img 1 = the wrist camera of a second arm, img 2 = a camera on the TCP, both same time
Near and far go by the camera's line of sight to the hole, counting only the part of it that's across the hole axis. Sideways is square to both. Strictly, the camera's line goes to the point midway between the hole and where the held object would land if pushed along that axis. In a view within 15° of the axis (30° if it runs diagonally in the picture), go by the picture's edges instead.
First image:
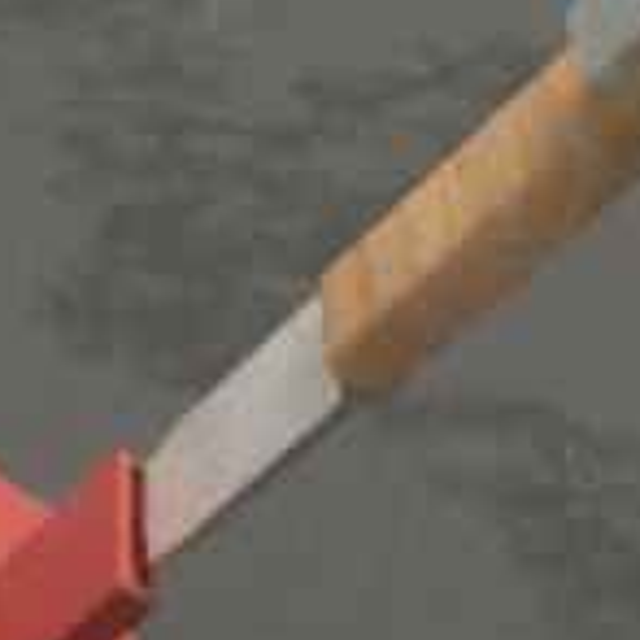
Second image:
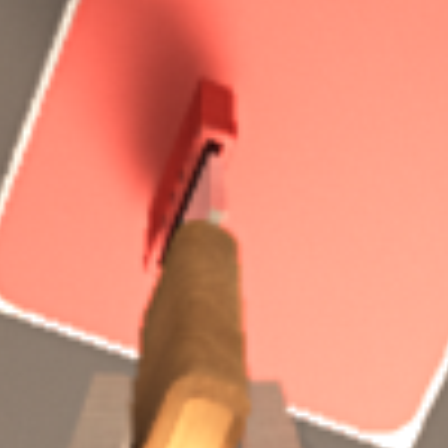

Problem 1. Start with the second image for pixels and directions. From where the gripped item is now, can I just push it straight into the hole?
Yes. It's lined up and straight, so push it straight in.

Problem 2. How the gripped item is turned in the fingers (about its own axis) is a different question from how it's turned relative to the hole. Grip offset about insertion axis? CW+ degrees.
+20°

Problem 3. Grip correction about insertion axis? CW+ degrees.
-20°

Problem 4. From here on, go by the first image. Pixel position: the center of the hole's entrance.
(140, 525)

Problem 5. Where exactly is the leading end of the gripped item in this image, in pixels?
(149, 517)

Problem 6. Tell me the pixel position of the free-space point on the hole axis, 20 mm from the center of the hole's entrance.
(243, 433)

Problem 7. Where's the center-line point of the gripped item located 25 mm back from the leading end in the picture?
(282, 399)

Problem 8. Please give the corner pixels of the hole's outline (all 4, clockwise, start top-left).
(130, 461), (147, 473), (150, 592), (132, 581)

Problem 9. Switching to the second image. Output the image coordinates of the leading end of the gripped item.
(191, 208)

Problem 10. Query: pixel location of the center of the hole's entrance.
(189, 205)

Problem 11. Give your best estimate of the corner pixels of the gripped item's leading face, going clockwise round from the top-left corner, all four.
(209, 153), (216, 155), (173, 262), (166, 260)

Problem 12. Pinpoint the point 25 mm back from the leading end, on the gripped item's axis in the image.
(190, 258)

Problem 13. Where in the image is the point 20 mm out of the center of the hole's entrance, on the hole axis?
(189, 245)

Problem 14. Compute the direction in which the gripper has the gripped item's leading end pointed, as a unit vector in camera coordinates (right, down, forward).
[-0.03, -0.39, 0.92]

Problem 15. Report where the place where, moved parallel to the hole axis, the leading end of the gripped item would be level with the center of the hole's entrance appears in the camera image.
(191, 204)

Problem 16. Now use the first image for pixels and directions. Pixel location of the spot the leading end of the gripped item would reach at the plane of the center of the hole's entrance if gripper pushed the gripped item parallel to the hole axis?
(139, 526)
